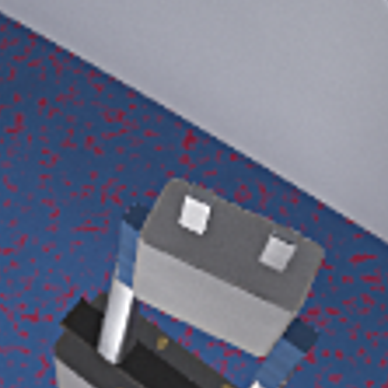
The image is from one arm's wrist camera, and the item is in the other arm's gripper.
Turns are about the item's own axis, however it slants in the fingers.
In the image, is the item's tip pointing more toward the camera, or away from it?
Toward
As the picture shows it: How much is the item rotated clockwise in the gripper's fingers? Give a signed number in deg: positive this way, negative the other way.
-12
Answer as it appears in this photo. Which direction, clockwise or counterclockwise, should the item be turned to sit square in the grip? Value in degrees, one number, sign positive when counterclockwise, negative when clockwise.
-12
